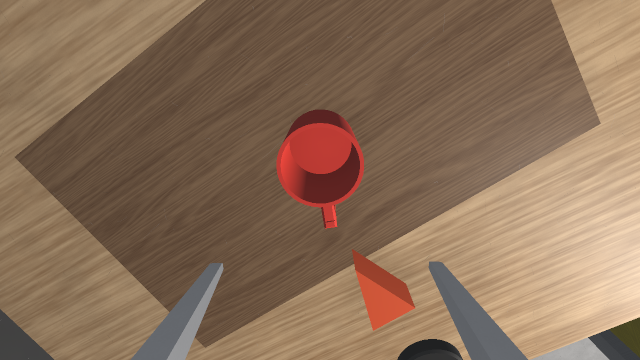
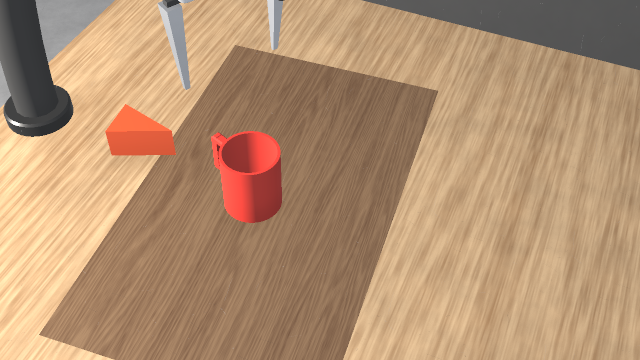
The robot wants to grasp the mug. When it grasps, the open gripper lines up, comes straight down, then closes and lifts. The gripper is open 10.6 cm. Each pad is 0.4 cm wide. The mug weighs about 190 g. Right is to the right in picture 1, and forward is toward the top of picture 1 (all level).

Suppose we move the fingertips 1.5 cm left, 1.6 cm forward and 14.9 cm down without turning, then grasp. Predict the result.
It's held firmly, and lifts cleanly.

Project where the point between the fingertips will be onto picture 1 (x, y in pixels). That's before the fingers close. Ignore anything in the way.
[308, 158]

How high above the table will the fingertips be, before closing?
5.3 cm
